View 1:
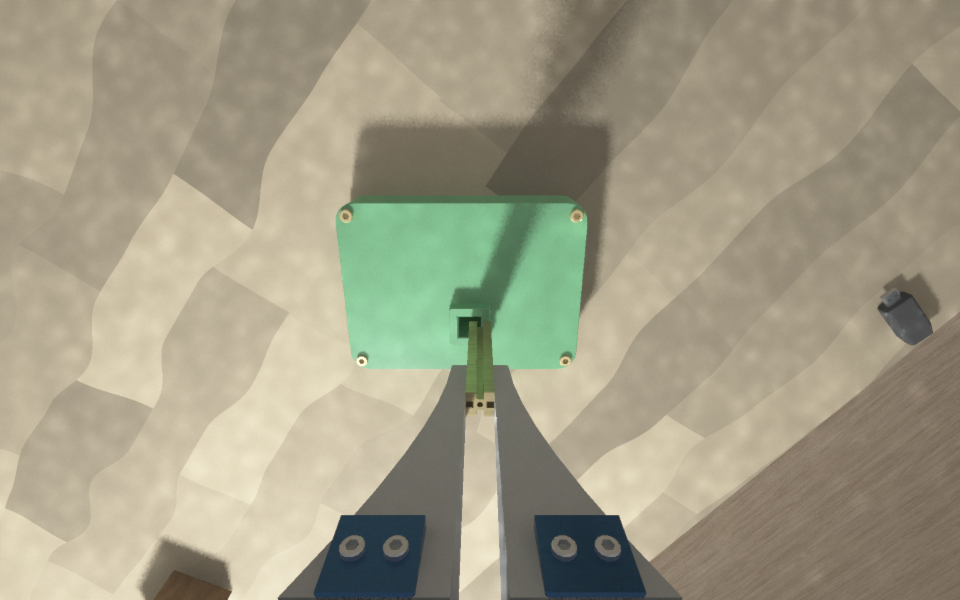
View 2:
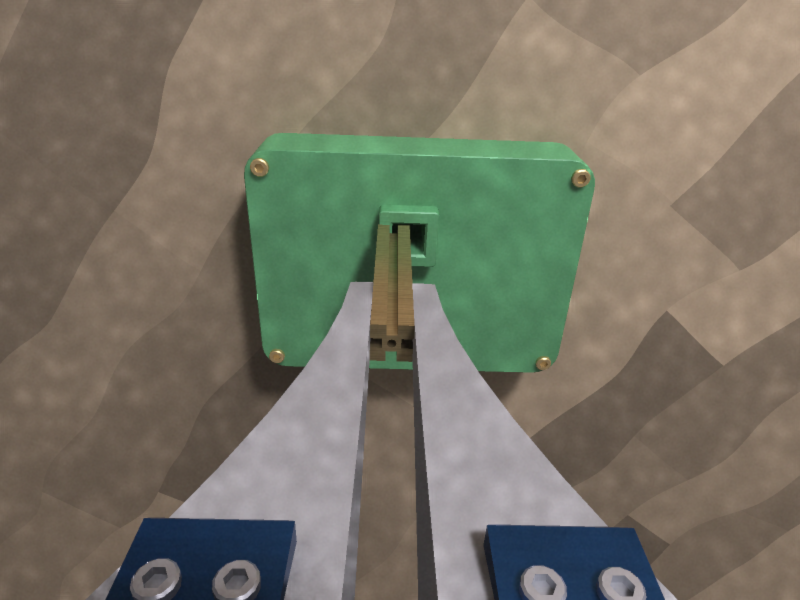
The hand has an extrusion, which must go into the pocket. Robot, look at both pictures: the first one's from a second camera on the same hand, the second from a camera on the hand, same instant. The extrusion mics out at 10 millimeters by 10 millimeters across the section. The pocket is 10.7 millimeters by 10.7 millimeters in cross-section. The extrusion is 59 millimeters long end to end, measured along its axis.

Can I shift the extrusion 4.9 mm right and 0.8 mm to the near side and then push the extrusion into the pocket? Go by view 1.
No. That move goes the wrong way. Move the extrusion 4.9 mm left and 0.8 mm to the near side. Then push it straight in.
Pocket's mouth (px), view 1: (469, 327)
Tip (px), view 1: (480, 331)
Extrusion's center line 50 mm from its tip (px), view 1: (480, 390)
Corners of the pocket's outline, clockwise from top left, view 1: (458, 316), (481, 316), (480, 337), (458, 337)
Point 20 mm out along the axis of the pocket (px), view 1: (468, 346)
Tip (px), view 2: (393, 239)
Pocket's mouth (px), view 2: (408, 240)
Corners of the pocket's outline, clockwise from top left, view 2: (392, 224), (425, 225), (423, 255), (391, 254)
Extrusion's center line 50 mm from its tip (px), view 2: (391, 322)
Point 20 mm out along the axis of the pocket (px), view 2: (409, 267)
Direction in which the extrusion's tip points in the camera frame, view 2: [0.00, -0.50, 0.87]
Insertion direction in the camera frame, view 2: [0.00, -0.50, 0.87]
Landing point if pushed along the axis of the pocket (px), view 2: (393, 237)
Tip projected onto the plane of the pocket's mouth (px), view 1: (480, 329)
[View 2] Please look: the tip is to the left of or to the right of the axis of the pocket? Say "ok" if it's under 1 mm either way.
Left
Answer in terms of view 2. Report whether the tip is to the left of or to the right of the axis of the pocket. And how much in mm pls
Left, 4.8 mm
